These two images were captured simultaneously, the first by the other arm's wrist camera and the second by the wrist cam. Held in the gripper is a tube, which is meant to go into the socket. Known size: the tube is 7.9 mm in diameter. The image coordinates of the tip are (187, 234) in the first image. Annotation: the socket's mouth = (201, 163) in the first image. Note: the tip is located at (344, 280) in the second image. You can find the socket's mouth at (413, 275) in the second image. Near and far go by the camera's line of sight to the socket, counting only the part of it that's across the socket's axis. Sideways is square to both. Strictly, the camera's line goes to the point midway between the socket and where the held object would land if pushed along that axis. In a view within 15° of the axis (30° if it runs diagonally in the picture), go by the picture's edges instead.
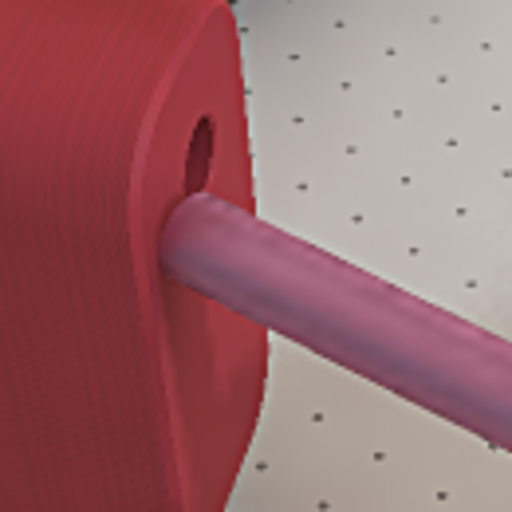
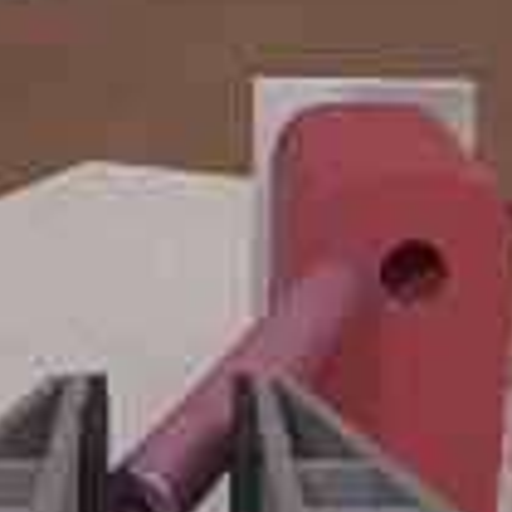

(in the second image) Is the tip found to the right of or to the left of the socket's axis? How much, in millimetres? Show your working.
Tip at (344, 280), socket at (413, 275)
Gap along the axis ≈ 1.6 mm
Pushed straight in, it lands at (343, 276)
Its miss has a component of 64.8 px to the left
Scale that way ≈ 8.11 px/mm
Offset = 64.8 / 8.11 = 8.0 mm
Final answer: left, 8.0 mm

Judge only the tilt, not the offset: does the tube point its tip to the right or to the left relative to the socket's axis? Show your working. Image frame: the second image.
Tip at (344, 280)
50 mm back along its center line: (206, 432)
If it were straight, that would be at (398, 435)
The difference has a component of 177.5 px to the left
At about 10.6 px/mm, that's 177.5 / 10.6 = 16.7 mm
Its back end leans asin(16.7 / 50) = 20° that way, so its tip points to the right
Final answer: right

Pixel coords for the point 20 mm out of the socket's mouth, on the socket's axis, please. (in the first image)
(425, 197)

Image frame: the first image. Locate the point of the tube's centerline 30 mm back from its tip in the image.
(485, 384)

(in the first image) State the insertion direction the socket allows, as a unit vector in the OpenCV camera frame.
[-0.99, -0.15, 0.07]

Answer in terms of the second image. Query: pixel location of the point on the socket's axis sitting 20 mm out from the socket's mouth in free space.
(438, 326)

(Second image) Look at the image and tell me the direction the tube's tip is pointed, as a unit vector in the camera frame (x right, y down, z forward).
[0.36, -0.34, 0.87]

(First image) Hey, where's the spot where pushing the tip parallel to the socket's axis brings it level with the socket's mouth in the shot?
(169, 232)

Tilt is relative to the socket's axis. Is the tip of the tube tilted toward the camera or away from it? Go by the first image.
away
